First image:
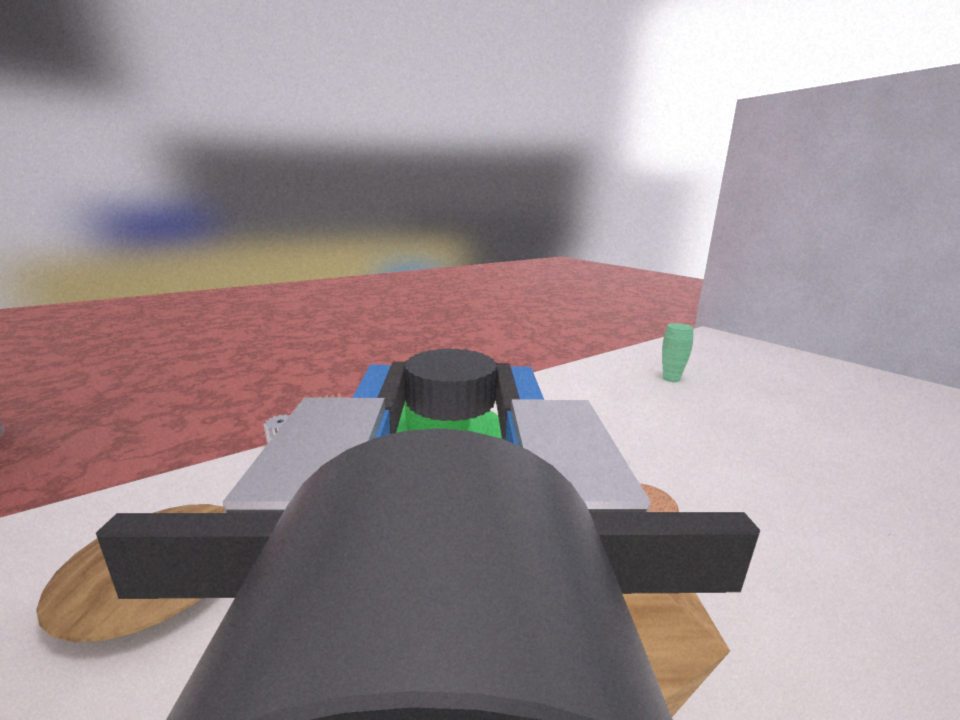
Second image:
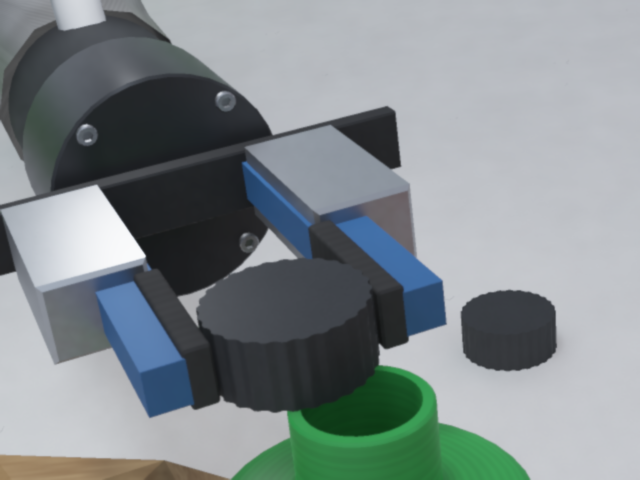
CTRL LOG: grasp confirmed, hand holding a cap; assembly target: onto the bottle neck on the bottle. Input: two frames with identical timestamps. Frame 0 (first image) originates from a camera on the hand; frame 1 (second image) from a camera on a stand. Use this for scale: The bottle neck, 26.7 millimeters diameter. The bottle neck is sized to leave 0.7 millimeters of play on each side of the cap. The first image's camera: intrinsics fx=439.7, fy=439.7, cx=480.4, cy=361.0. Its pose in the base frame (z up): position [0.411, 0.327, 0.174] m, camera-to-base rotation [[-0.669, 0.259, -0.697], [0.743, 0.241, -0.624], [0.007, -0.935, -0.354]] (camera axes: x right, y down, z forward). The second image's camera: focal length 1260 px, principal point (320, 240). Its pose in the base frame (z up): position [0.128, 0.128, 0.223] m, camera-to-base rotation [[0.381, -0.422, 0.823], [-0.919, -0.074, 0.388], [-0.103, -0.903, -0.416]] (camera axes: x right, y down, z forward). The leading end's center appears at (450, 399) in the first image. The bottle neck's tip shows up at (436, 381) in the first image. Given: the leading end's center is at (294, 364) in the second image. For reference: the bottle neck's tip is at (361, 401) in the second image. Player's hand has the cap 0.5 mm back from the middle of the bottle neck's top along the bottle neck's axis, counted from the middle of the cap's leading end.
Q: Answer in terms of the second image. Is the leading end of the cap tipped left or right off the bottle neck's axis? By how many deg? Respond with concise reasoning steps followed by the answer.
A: Leading end at (294, 364)
10 mm back along its center line: (286, 317)
If it were straight, that would be at (288, 317)
The difference has a component of 1.2 px left
At about 5.43 px/mm, that's 1.2 / 5.43 = 0.2 mm
Its top leans asin(0.2 / 10) = 1° that way, so its leading end points right
Final answer: 1° right

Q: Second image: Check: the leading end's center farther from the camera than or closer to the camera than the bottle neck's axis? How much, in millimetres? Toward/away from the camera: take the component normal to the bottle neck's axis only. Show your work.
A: The second image: leading end at (294, 364), bottle neck at (361, 401)
The first image: leading end at (450, 399), bottle neck at (436, 381)
Let g be the gap along the axis, d the offset away from the second image's camera, and s the offset to the right in the second image
s ≈ -11.4 mm
In the second image it looks 8.2 mm out along the axis: 0.85 g + 0.53 d + 0.02 s = 8.2
In the first image it looks -6.7 mm out along the axis: 0.92 g - 0.37 d + 0.15 s = -6.7
Solving: g = 0.6 mm, d = 15.0 mm
Final answer: 15.0 mm farther

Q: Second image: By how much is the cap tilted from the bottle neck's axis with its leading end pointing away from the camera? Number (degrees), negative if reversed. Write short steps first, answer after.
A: If it were straight, the cap would be seen about 60° from end-on
It's seen about 60° from end-on
Its top leans 60 - 60 = 0°
Final answer: 0
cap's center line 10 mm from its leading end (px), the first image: (451, 374)
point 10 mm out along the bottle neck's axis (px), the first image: (436, 358)
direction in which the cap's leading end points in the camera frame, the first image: [-0.03, 0.94, 0.35]
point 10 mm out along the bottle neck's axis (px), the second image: (356, 352)
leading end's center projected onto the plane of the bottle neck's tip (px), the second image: (294, 366)
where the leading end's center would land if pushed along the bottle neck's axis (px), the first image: (450, 401)

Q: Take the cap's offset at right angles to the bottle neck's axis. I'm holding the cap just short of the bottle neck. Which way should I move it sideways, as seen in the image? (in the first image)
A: Left.
